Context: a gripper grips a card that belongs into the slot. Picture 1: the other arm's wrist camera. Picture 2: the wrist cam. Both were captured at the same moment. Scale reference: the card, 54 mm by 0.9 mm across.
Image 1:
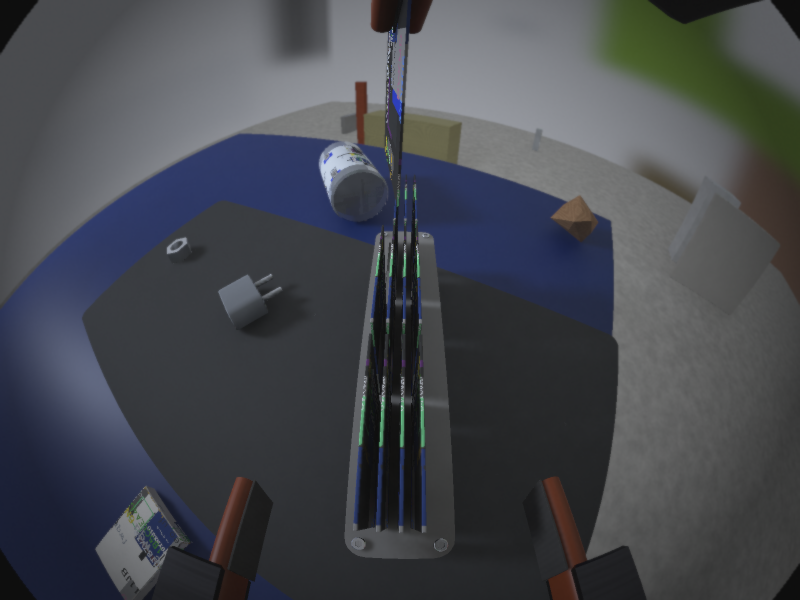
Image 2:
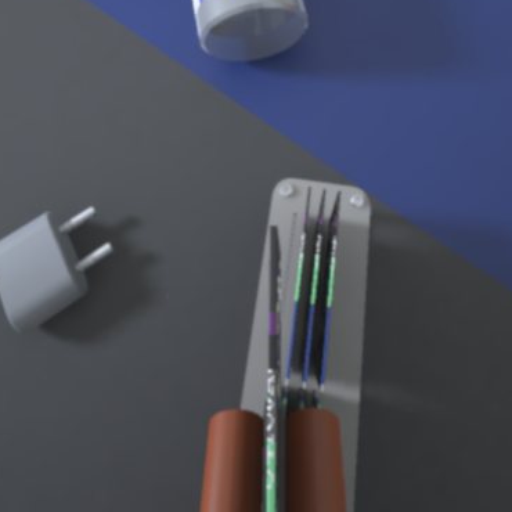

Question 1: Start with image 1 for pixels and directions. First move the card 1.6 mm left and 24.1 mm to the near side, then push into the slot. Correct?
No. That move goes the wrong way. Swing the card's top 4 deg to the far side, pivoting on its bottom. Roll it 8 deg clockwise, as seen from its top. Shift the card 1.6 mm left and 24.1 mm to the far side. Then push it straight in.
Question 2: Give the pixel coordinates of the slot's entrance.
(388, 267)
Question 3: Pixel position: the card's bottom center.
(390, 172)
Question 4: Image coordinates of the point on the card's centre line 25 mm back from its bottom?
(392, 115)
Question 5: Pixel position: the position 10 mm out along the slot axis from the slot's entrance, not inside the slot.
(387, 255)
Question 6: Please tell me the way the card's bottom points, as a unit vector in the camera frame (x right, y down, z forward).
[-0.05, 0.62, 0.78]
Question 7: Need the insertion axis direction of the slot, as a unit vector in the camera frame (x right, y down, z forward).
[-0.02, 0.68, 0.73]
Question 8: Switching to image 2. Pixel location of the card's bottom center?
(279, 377)
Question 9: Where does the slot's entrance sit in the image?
(286, 286)
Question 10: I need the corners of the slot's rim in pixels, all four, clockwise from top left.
(293, 215), (296, 215), (277, 368), (273, 368)
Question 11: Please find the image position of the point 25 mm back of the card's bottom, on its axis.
(278, 399)
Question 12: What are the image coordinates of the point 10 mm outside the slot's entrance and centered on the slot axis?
(285, 284)
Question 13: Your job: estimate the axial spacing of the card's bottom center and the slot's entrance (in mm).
73.5
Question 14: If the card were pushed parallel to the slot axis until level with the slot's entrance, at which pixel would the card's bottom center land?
(284, 361)
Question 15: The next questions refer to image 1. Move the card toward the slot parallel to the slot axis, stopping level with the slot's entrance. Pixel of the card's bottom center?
(391, 295)
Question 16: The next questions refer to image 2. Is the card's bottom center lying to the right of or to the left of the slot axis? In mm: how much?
0.3 mm left
